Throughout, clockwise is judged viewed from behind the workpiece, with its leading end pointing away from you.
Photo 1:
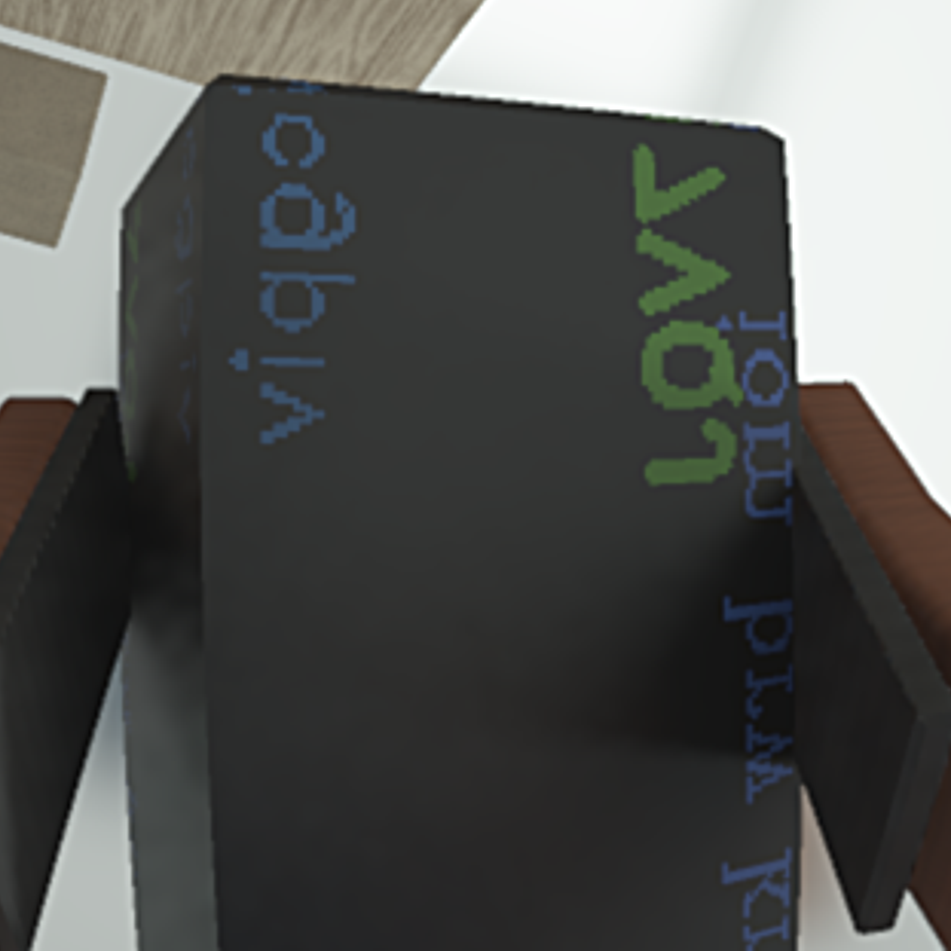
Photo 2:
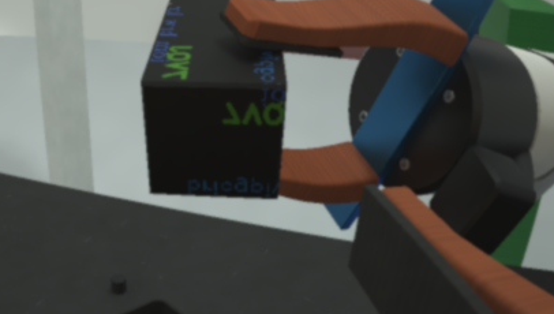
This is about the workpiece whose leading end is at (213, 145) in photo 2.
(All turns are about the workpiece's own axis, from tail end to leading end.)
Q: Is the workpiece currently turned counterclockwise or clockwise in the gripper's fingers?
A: clockwise
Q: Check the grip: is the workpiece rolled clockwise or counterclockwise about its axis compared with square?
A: clockwise
